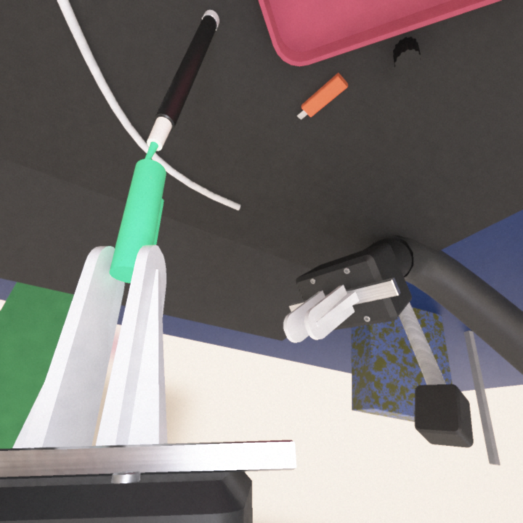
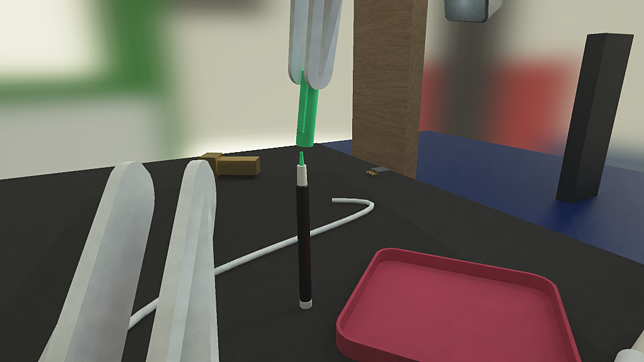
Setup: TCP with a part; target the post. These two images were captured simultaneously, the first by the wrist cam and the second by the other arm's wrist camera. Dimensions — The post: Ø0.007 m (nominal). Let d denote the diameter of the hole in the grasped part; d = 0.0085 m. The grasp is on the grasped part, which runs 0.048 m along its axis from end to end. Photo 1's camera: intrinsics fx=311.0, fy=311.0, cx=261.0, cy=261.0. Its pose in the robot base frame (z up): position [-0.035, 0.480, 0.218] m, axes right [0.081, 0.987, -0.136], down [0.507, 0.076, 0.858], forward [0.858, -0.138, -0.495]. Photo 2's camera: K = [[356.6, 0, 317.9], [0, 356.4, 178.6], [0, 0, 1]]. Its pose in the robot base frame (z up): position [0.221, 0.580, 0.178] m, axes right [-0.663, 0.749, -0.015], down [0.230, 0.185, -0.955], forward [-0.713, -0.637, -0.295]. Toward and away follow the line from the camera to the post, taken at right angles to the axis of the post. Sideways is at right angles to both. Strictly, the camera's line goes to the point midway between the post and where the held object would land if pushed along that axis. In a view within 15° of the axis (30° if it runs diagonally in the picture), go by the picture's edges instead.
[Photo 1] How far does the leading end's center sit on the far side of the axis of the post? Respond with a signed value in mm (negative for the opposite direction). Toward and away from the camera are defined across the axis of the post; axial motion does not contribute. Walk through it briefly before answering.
Photo 1: leading end at (151, 170), post at (147, 159)
Photo 2: leading end at (304, 144), post at (301, 152)
Let g be the gap along the axis, d the offset away from photo 1's camera, and s the offset to the right in photo 1
s ≈ 2.8 mm
In photo 1 it looks 2.9 mm out along the axis: 0.76 g + 0.65 d - 0.01 s = 2.9
In photo 2 it looks 2.3 mm across the axis (right is positive): -0.99 d + 0.14 s = 2.3
Solving: g = 5.5 mm, d = -1.9 mm
=> -1.9
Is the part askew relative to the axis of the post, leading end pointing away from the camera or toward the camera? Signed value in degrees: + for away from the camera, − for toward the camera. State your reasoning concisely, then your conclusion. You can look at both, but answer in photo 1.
Leading end at (151, 170)
30 mm back along its center line: (138, 230)
If it were straight, that would be at (125, 229)
The difference has a component of 3.8 px toward the camera
At about 1.36 px/mm, that's 3.8 / 1.36 = 2.8 mm
Its rear end leans asin(2.8 / 30) = 5° that way, so its leading end points away from the camera
=> +5
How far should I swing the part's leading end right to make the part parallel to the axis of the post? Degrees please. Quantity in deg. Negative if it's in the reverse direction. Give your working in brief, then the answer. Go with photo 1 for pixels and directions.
Leading end at (151, 170)
30 mm back along its center line: (138, 230)
If it were straight, that would be at (125, 229)
The difference has a component of 12.1 px right
At about 3.04 px/mm, that's 12.1 / 3.04 = 4.0 mm
Its rear end leans asin(4.0 / 30) = 8° that way, so its leading end points left
=> +8
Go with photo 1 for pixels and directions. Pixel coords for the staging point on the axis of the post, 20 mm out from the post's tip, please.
(131, 196)
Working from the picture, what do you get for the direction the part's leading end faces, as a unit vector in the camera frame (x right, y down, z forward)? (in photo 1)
[-0.03, -0.86, 0.50]
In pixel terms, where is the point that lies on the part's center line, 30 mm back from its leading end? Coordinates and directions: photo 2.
(308, 100)
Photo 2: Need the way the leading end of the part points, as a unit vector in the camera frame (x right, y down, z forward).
[-0.10, 0.91, 0.40]
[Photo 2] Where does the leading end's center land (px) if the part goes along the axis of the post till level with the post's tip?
(304, 152)
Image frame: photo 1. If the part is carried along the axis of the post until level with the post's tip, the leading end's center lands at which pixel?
(155, 160)
